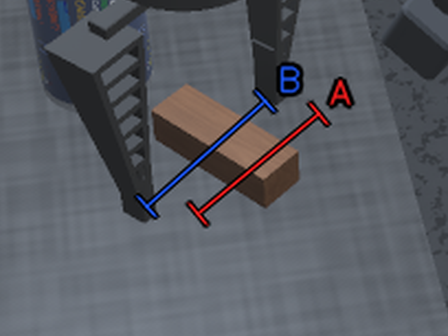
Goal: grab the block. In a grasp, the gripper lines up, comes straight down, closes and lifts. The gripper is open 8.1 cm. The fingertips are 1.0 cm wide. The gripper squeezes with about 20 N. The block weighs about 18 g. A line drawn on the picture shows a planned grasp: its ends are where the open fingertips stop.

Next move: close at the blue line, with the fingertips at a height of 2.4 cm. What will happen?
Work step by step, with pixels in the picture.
Open fingertips: (146, 206) and (265, 101)
Way in: clear.
Between the pads: nothing. They close 0.5 cm short of it.
Answer: The fingers miss it, and close on air.
